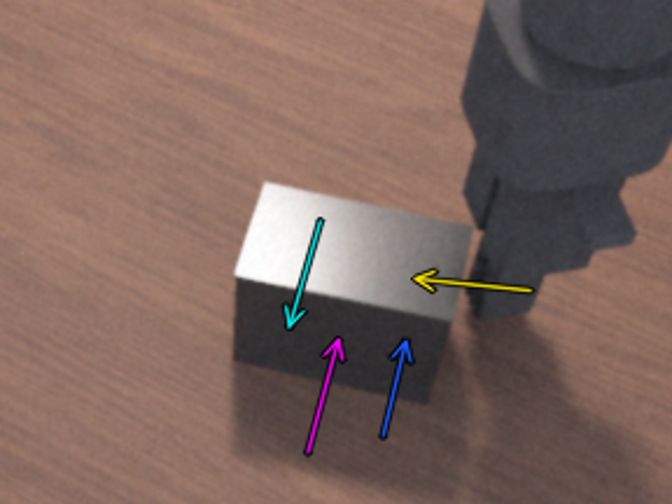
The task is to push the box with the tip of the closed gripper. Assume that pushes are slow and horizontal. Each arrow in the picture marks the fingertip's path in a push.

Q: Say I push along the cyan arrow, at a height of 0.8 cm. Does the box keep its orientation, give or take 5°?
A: No
